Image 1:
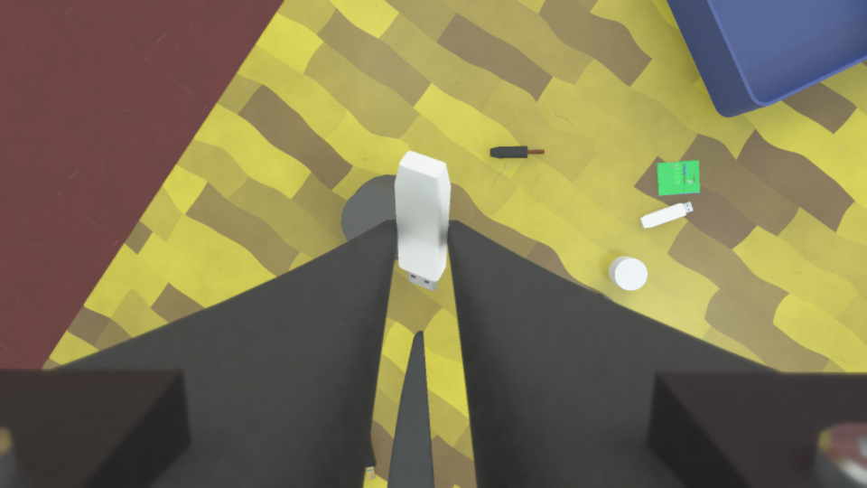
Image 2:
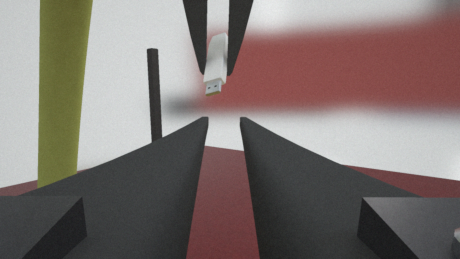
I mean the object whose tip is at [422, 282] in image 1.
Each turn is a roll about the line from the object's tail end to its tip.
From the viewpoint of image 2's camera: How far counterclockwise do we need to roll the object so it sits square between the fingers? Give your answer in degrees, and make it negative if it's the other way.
-25
